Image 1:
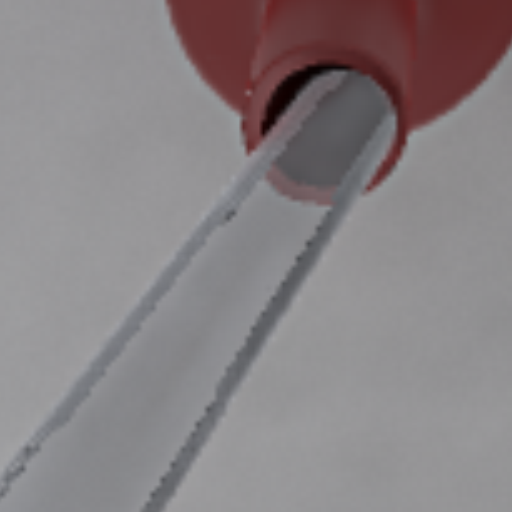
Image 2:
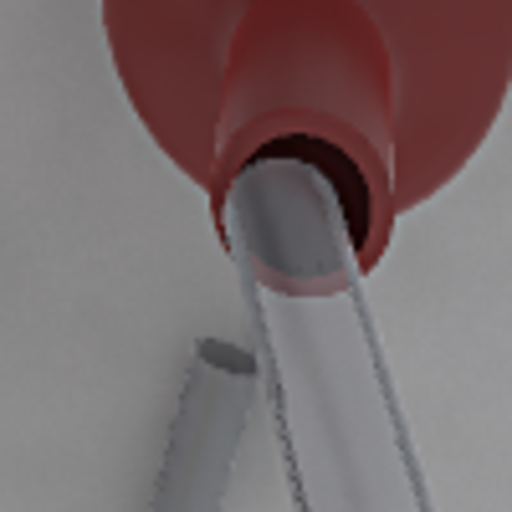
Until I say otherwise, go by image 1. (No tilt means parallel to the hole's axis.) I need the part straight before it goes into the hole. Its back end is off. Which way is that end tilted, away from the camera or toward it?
Toward the camera.
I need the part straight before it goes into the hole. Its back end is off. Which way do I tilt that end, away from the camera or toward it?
Away from the camera.
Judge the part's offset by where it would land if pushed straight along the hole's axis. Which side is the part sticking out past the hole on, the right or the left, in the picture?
right
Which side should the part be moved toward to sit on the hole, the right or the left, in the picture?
left
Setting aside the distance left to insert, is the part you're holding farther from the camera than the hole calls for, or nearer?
Nearer
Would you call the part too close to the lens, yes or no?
Yes
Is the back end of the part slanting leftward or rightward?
It slants leftward.
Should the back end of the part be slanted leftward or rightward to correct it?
It should be slanted rightward.
